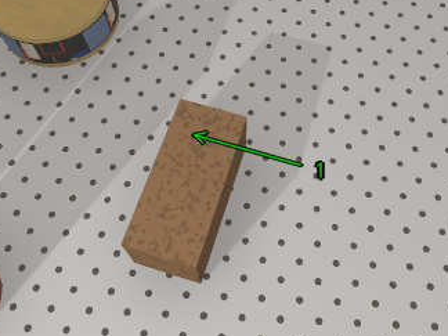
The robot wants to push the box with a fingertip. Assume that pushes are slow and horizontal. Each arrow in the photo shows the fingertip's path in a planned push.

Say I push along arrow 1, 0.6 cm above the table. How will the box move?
It slides, and turns counterclockwise by about 45° (seen from above).

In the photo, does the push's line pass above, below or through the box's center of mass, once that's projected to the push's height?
Above it

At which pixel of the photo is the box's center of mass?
[190, 190]

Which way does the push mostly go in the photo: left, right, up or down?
left

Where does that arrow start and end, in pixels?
From [301, 165] to [194, 134]
